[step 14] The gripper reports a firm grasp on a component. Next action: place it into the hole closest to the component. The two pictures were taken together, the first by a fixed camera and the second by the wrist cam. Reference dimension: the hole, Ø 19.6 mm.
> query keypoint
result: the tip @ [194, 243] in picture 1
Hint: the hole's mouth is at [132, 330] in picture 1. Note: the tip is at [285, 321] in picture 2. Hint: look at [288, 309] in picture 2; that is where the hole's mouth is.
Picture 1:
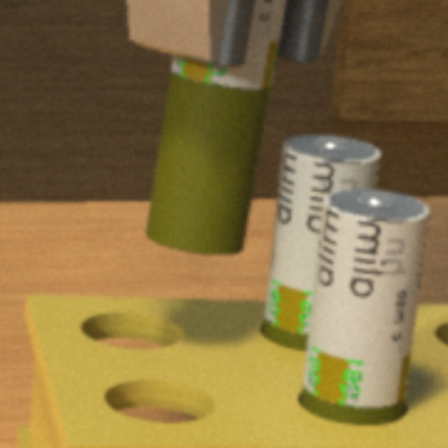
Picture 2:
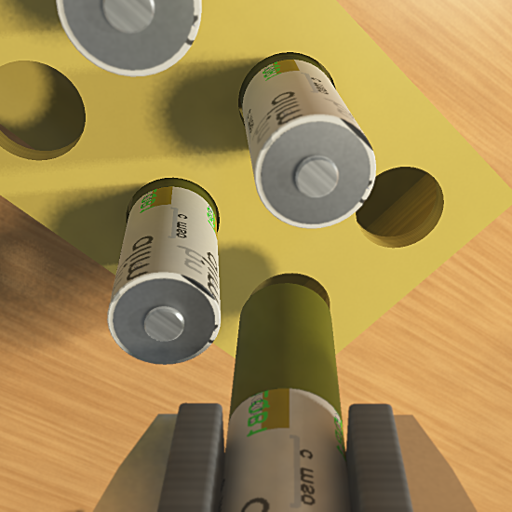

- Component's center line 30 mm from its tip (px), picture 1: [220, 83]
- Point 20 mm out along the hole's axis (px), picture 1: [140, 229]
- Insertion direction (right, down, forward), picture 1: [-0.08, 0.93, 0.36]
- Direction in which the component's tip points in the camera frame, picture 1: [-0.16, 0.95, 0.27]
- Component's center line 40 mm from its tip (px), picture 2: [285, 477]
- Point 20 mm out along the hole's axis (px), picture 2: [299, 363]
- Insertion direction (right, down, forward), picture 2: [-0.10, -0.47, 0.87]
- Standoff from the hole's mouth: 19.4 mm
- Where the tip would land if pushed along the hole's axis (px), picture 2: [276, 271]
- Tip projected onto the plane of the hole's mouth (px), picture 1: [185, 341]
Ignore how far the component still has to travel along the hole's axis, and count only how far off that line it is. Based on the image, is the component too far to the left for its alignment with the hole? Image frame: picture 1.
No
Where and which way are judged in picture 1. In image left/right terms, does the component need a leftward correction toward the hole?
Yes
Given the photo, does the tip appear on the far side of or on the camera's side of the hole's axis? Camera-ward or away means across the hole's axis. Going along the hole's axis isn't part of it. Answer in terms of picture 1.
Camera's side
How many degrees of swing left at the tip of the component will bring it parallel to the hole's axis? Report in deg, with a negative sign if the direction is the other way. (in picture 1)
-4
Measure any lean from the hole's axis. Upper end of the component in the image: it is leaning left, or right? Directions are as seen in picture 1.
right
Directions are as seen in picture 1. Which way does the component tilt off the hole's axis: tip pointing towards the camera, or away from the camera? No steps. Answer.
Towards
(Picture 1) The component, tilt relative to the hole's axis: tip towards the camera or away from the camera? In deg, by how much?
Towards, 5°
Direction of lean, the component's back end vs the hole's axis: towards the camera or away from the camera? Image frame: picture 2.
Towards
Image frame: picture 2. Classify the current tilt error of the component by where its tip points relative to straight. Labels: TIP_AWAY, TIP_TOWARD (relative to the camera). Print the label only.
TIP_AWAY
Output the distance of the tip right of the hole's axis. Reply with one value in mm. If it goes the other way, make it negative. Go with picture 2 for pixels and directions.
-1.1
